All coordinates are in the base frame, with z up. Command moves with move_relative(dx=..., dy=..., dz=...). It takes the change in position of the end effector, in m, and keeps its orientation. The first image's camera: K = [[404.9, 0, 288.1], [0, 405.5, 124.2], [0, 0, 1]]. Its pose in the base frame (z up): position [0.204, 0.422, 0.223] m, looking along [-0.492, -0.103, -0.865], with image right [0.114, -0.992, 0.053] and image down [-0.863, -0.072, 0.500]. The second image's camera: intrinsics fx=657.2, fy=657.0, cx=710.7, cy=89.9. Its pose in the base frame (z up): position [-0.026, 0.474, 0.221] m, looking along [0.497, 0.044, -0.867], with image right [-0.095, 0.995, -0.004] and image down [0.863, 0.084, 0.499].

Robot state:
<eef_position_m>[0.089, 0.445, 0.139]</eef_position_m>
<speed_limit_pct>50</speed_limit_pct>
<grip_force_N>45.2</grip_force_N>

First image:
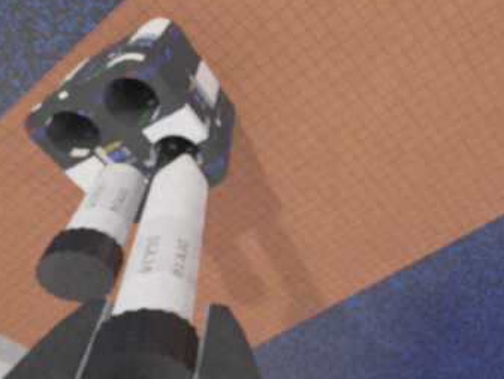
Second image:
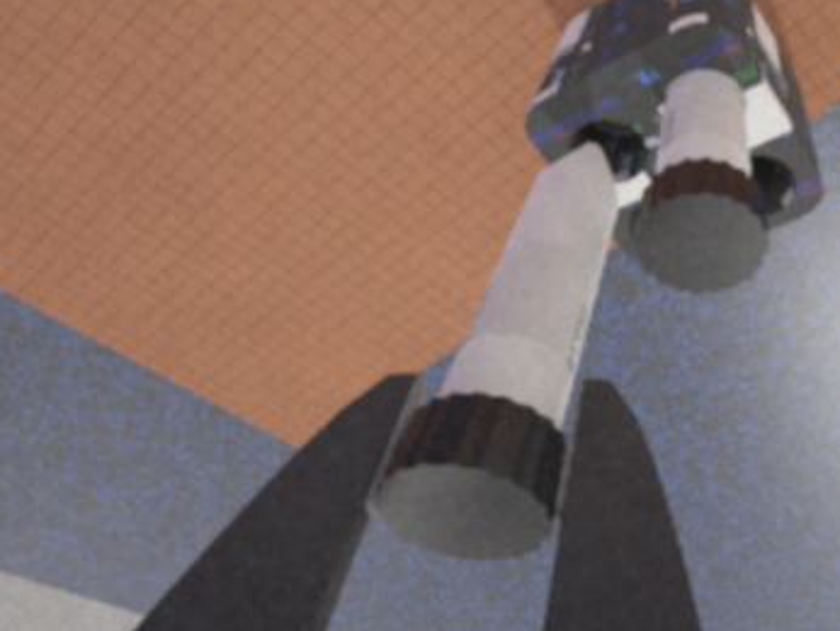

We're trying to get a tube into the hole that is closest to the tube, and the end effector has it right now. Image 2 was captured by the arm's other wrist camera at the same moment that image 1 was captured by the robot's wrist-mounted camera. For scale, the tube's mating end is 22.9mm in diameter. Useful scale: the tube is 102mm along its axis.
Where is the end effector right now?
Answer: [0.089, 0.445, 0.139]

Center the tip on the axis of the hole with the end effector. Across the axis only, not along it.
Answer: move_relative(dx=0.001, dy=0.005, dz=0.000)
